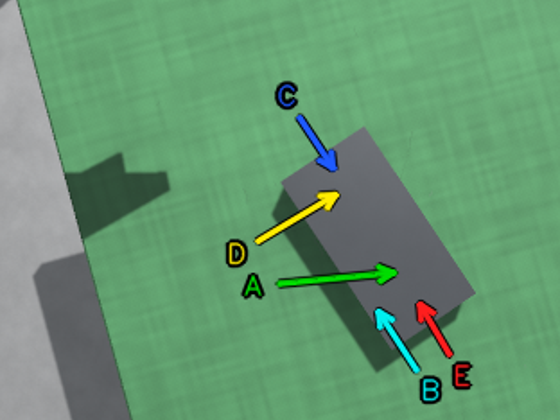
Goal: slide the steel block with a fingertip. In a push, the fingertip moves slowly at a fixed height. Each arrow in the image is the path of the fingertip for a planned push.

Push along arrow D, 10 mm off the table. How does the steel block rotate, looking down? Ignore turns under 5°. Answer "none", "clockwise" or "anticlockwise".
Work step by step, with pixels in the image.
The push goes from [258, 241] to [335, 194].
In the image, it goes mostly right.
The center of mass is at [377, 234].
The push's line passes above the center of mass.
Pushing right, above the center of mass, turns it clockwise.
Answer: clockwise
